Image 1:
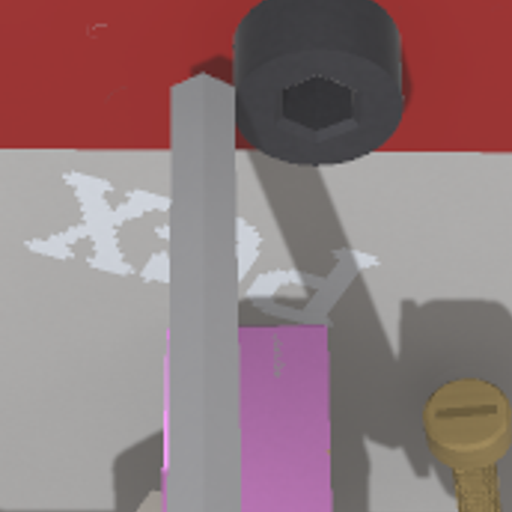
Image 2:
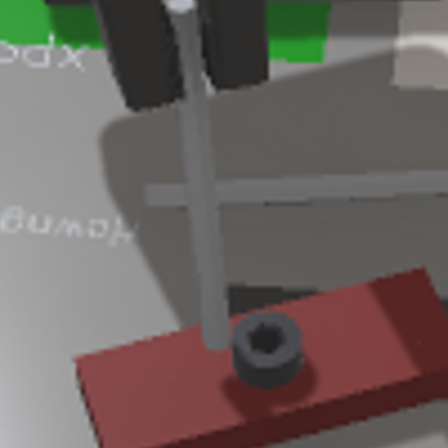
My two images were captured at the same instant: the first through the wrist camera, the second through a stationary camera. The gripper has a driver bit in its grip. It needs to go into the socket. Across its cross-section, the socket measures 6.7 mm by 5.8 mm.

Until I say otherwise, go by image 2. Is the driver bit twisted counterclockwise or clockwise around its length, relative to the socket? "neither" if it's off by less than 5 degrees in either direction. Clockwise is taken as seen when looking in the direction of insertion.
neither
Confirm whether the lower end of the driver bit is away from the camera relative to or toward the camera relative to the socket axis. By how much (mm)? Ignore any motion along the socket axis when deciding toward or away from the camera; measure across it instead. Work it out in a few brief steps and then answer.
Image 2: tip at (217, 342), socket at (266, 338)
Image 1: tip at (202, 98), socket at (318, 109)
Let g be the gap along the axis, d the offset away from image 2's camera, and s the offset to the right in image 2
s ≈ -9.6 mm
In image 2 it looks -0.1 mm out along the axis: 0.61 g + 0.79 d + 0.01 s = -0.1
In image 1 it looks -1.1 mm out along the axis: 0.74 g - 0.65 d + 0.18 s = -1.1
Solving: g = 0.5 mm, d = -0.4 mm
Final answer: 0.4 mm toward
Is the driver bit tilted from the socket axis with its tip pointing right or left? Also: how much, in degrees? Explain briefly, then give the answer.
Tip at (217, 342)
50 mm back along its center line: (196, 149)
If it were straight, that would be at (202, 175)
The difference has a component of 4.3 px left
At about 5.51 px/mm, that's 4.3 / 5.51 = 0.8 mm
Its rear end leans asin(0.8 / 50) = 1° that way, so its tip points right
Final answer: 1 degree right
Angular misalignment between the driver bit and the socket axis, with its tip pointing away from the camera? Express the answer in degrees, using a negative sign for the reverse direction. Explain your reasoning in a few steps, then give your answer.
If it were straight, the driver bit would be seen about 38° from end-on
It's seen about 46° from end-on
Its rear end leans 46 - 38 = 8° away from the camera, so its tip points toward the camera
Final answer: -8
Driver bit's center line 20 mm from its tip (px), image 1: (203, 266)
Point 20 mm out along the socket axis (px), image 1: (321, 301)
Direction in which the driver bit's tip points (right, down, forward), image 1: [-0.03, -0.74, 0.67]
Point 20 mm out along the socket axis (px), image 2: (262, 275)
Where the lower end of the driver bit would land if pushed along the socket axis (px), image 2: (217, 344)
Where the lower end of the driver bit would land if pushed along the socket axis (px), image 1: (203, 93)
